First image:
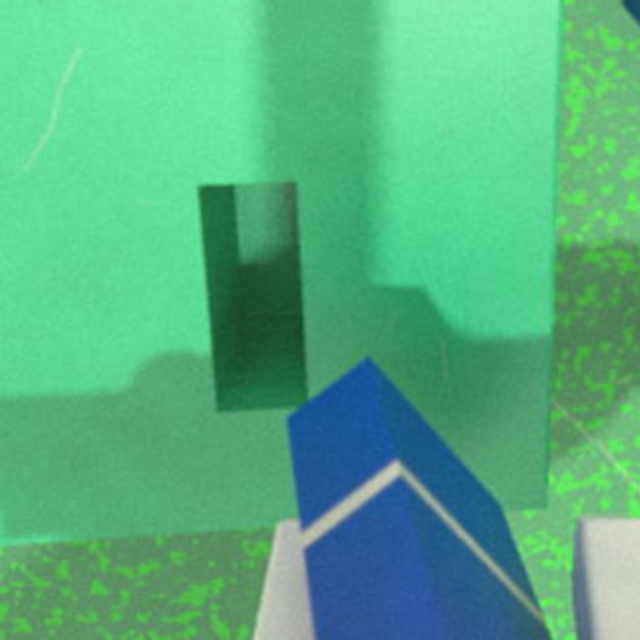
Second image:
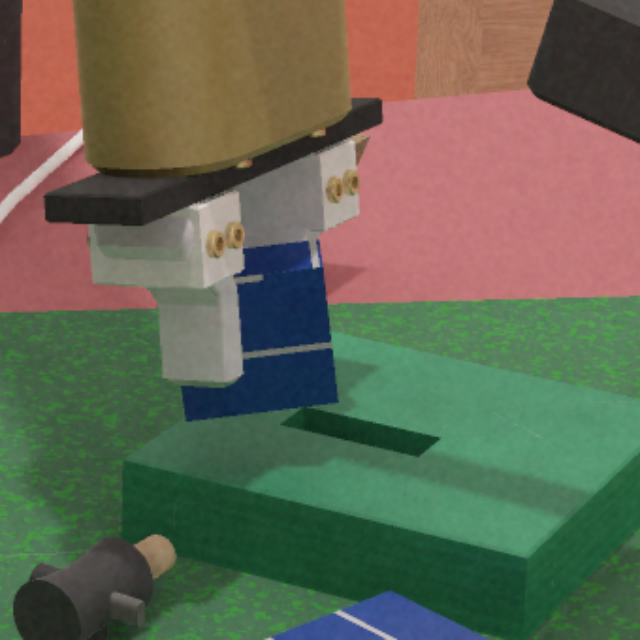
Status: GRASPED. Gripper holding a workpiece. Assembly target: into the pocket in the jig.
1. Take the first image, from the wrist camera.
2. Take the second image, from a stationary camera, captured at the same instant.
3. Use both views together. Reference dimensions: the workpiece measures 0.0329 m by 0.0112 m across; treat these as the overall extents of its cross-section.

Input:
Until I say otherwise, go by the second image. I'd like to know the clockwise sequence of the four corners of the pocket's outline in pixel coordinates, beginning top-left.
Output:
(279, 424), (304, 406), (441, 438), (418, 457)
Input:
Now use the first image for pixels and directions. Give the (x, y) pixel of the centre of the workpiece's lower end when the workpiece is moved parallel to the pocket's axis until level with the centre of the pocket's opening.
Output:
(401, 392)
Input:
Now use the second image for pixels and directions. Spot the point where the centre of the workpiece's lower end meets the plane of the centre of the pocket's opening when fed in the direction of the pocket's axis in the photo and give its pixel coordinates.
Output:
(259, 445)
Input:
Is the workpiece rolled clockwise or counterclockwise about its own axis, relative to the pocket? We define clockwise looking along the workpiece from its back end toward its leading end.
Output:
Counterclockwise
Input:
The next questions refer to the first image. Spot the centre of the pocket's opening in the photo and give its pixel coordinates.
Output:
(255, 300)
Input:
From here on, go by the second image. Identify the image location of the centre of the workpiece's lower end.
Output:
(260, 397)
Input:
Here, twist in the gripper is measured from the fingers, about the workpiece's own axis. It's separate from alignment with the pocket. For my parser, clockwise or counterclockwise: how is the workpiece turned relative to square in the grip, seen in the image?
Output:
counterclockwise
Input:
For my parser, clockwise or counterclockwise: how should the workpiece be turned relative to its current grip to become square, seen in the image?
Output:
clockwise
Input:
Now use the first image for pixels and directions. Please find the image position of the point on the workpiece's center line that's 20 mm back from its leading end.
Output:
(448, 636)
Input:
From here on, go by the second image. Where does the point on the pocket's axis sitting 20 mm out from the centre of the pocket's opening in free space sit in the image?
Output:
(364, 346)
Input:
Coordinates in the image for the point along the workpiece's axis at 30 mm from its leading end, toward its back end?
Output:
(245, 280)
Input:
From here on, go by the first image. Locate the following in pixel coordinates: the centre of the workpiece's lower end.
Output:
(401, 464)
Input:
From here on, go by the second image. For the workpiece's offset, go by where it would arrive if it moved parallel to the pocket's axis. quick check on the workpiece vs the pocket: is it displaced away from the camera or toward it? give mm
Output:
toward the camera, 10.0 mm
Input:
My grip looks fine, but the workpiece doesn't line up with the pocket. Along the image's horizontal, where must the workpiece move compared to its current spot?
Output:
To the right of it.
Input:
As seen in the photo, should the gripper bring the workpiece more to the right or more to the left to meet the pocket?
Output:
It should bring it more to the right.
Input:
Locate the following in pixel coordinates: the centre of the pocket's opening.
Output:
(360, 431)
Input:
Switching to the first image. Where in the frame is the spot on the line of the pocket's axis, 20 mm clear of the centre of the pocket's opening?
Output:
(220, 428)
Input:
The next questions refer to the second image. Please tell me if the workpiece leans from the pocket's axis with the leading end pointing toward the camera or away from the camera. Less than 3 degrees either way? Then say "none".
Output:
Away
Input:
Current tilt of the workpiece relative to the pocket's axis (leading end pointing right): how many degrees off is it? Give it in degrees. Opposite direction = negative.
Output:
8
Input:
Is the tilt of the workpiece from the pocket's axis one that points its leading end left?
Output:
No
